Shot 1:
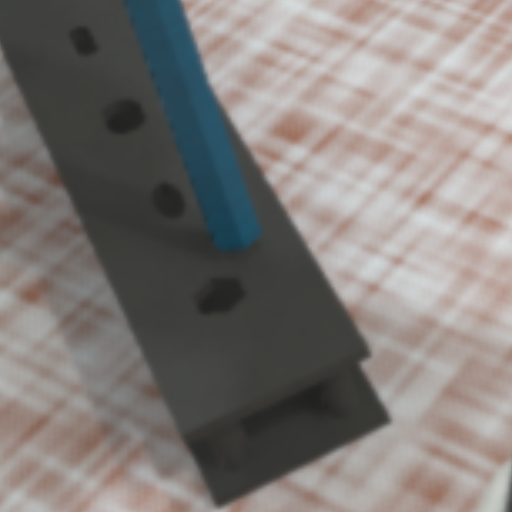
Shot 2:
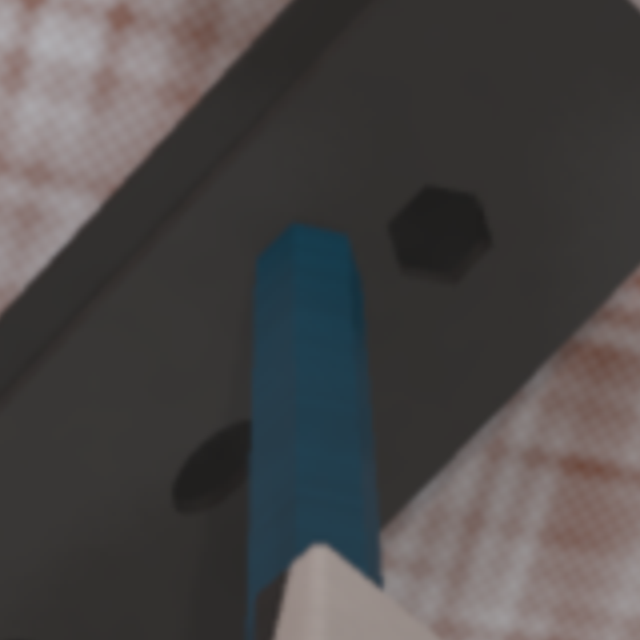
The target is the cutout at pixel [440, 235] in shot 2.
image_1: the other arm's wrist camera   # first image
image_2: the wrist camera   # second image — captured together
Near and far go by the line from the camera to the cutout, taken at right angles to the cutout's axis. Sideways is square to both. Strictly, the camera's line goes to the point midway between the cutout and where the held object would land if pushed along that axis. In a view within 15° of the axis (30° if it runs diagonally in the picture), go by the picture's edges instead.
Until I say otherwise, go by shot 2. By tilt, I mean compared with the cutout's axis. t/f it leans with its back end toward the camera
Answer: false

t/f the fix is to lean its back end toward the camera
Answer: true

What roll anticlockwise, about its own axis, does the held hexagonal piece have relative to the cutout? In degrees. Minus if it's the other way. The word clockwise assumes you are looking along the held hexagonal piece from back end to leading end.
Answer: 0

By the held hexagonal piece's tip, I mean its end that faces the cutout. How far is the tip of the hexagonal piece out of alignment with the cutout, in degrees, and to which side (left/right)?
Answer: 9 degrees, right
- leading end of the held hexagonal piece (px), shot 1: (237, 238)
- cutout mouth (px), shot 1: (219, 295)
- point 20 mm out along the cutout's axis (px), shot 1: (182, 205)
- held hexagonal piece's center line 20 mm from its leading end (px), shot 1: (200, 134)
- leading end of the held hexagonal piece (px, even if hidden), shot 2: (309, 268)
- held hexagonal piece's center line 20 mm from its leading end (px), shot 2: (312, 395)
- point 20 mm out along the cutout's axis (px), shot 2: (498, 329)
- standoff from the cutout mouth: 1.9 mm
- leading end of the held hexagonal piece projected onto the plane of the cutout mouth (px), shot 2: (305, 259)
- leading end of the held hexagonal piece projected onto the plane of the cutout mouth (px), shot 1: (240, 246)

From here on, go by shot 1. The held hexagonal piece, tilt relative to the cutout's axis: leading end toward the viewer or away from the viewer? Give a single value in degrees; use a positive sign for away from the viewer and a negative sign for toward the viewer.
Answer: -9

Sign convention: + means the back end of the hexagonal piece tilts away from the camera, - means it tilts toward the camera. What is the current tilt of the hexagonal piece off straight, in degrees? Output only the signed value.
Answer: +9

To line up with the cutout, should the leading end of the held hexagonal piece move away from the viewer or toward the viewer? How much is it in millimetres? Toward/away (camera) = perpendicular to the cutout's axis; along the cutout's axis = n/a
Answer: 8.3 mm toward

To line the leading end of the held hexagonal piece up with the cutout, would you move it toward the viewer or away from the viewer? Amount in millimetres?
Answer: 8.3 mm toward
